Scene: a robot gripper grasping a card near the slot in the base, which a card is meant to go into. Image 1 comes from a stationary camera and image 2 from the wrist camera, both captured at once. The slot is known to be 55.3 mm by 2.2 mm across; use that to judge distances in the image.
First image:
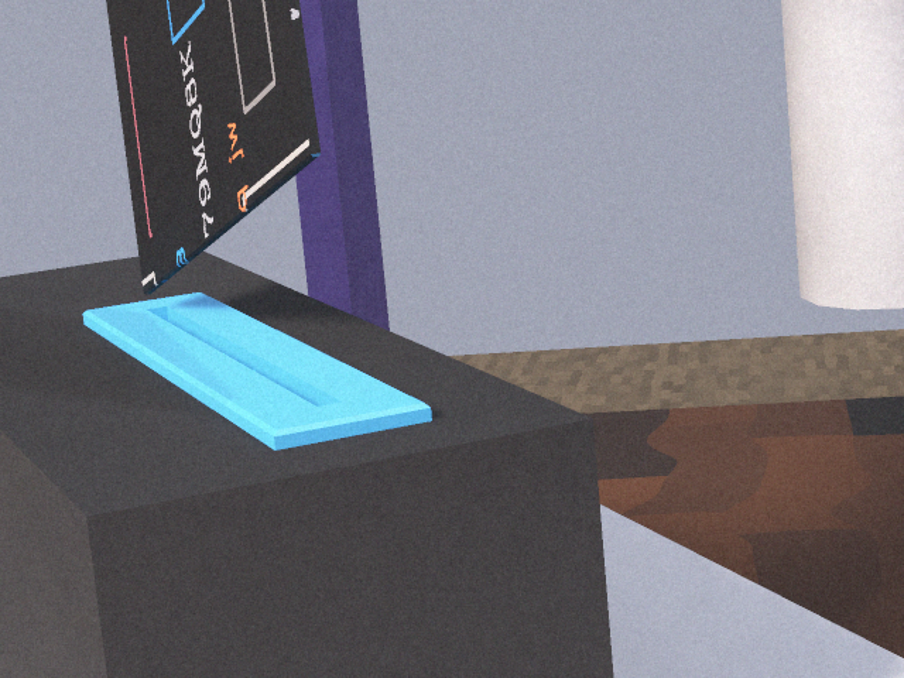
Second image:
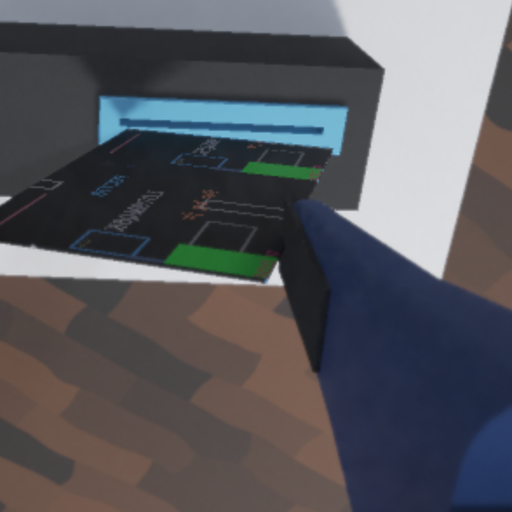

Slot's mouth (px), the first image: (232, 350)
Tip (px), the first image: (221, 233)
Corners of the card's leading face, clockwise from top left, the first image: (147, 292), (305, 160), (315, 160), (155, 291)
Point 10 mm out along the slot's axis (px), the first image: (220, 245)
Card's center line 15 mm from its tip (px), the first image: (201, 77)
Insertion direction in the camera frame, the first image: [0.09, 0.97, 0.20]
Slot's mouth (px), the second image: (221, 126)
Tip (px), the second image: (226, 139)
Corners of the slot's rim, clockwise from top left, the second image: (120, 118), (323, 127), (322, 134), (119, 126)
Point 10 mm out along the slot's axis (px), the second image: (225, 138)
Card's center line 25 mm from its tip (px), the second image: (200, 163)
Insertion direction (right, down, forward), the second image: [0.00, -0.46, 0.89]
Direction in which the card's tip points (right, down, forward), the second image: [0.34, -0.36, 0.87]
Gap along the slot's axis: 11.0 mm
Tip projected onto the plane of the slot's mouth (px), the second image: (222, 125)
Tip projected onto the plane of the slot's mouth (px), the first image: (235, 349)
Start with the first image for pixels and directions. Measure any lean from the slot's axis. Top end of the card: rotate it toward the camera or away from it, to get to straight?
Toward
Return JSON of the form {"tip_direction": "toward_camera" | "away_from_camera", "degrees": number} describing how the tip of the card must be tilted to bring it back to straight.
{"tip_direction": "away_from_camera", "degrees": 20.3}
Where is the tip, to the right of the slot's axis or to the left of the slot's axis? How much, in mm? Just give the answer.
0.3 mm right
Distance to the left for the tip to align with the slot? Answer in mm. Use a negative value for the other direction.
+0.3
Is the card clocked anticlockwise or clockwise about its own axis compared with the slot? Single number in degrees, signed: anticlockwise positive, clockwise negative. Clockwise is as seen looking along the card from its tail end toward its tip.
+2.5
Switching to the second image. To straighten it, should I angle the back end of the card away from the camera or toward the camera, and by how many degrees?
Away from the camera, 11.8 degrees
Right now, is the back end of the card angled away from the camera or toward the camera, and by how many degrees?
Toward the camera, 11.8 degrees
